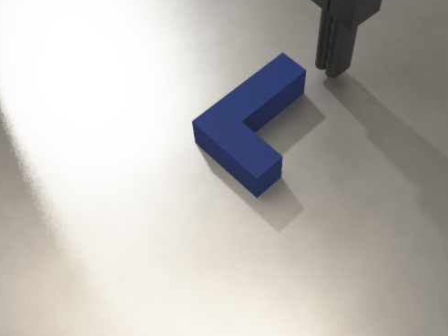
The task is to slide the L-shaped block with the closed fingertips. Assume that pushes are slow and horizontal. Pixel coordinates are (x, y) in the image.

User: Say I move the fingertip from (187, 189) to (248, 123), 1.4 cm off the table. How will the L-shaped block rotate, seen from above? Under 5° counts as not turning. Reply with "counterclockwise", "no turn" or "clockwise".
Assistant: no turn
